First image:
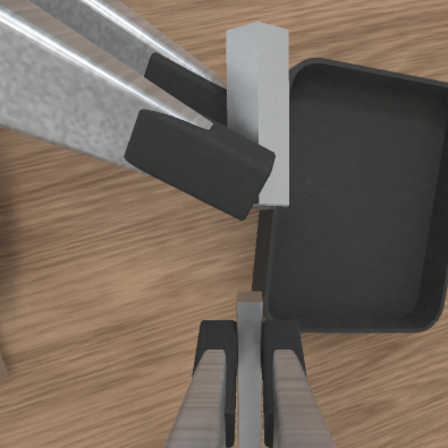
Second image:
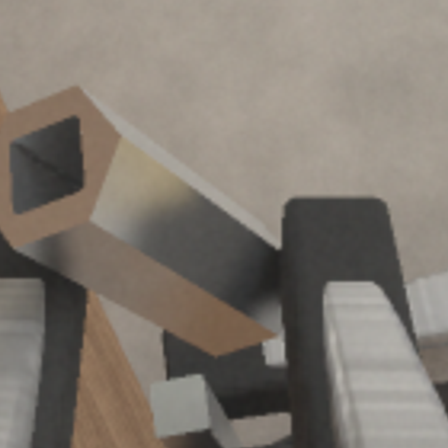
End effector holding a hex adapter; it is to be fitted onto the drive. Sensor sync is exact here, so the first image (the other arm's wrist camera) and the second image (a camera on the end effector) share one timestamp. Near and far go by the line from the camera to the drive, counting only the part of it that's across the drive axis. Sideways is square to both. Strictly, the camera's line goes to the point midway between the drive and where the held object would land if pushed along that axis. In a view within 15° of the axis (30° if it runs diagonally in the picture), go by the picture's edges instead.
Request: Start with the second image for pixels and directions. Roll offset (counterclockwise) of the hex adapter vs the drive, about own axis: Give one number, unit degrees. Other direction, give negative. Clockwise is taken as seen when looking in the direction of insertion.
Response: 0

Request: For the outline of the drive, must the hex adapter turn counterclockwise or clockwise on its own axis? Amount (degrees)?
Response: 0°

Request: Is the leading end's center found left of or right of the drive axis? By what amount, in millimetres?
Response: right, 11.4 mm

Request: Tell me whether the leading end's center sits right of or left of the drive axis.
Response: right
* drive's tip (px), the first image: (249, 296)
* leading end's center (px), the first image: (258, 207)
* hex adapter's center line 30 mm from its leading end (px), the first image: (257, 57)
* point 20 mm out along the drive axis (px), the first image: (249, 218)
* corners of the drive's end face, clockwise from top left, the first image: (236, 291), (261, 291), (262, 302), (236, 302)
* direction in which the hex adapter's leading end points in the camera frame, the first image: [0.01, 1.00, 0.06]
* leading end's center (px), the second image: (239, 288)
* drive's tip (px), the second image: (179, 405)
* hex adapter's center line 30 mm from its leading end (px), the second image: (72, 181)
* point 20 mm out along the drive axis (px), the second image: (140, 346)
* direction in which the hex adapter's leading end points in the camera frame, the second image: [0.48, 0.44, 0.76]
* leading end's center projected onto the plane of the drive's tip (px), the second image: (275, 370)
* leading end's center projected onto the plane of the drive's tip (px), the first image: (257, 317)
